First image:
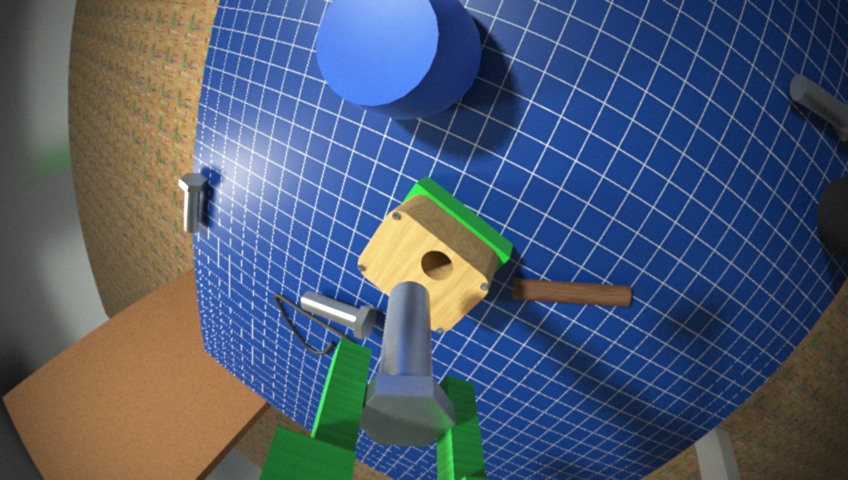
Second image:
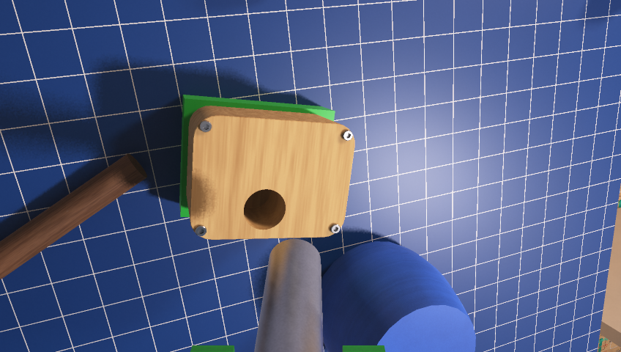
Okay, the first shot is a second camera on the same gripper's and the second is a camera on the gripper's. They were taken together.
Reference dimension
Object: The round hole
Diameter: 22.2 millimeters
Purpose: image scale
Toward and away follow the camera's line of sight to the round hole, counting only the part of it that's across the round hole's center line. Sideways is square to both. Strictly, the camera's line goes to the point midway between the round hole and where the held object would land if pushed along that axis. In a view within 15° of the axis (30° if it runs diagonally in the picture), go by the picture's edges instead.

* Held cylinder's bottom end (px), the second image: [294, 260]

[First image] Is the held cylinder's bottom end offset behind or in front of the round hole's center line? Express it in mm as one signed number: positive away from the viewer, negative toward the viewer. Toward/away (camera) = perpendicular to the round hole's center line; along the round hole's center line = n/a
-5.3

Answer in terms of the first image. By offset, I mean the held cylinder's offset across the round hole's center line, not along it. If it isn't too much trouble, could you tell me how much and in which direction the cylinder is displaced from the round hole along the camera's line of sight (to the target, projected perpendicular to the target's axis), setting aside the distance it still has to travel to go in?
5.3 mm toward the camera
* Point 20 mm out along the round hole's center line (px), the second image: [273, 223]
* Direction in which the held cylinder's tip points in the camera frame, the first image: [0.00, -0.42, 0.91]
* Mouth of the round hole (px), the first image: [436, 265]
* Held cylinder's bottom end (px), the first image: [409, 298]
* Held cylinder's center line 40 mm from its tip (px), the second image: [290, 331]
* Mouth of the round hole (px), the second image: [265, 209]
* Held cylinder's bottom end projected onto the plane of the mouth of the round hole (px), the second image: [268, 219]
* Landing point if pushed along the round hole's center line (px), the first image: [438, 258]
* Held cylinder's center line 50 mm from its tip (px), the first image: [405, 367]
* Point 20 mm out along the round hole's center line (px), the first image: [426, 280]

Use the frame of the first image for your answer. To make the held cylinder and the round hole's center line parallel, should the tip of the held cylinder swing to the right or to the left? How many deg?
Right, 17.7°

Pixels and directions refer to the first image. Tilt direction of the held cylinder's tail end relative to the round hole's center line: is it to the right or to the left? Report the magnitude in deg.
Right, 17.7°
